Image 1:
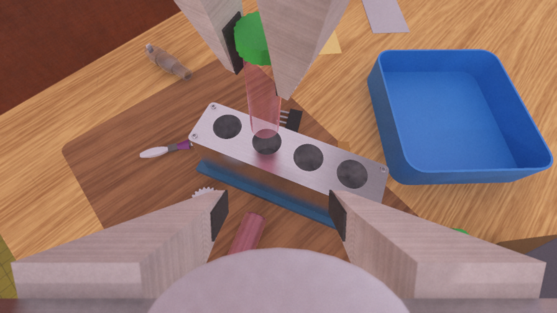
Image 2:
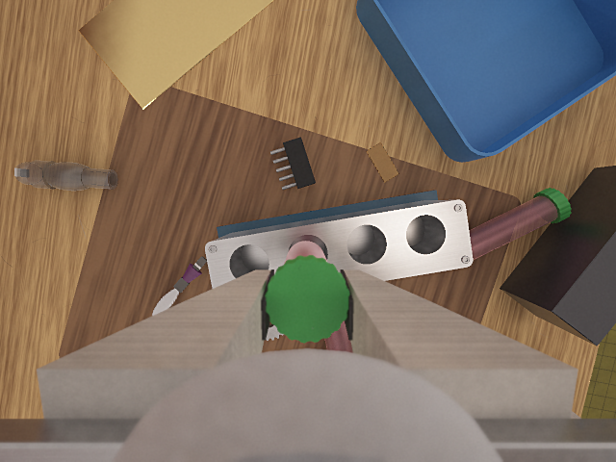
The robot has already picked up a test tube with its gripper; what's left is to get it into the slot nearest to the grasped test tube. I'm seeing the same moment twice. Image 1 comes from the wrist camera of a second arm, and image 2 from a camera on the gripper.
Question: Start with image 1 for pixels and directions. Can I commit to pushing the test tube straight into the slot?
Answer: Yes. It's lined up and straight, so push it straight in.
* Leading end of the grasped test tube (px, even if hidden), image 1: (264, 126)
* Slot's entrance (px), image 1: (266, 141)
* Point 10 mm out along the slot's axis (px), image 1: (266, 136)
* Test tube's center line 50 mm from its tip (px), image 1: (264, 85)
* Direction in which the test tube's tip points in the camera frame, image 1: [-0.04, 0.43, 0.90]
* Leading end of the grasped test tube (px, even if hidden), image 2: (305, 259)
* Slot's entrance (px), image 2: (308, 254)
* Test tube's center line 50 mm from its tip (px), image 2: (306, 276)
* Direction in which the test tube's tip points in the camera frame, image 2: [-0.01, -0.05, 1.00]
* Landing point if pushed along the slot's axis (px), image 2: (305, 253)
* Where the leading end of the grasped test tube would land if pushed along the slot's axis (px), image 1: (265, 140)
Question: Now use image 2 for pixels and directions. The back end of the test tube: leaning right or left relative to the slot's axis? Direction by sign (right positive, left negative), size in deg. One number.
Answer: 0.4
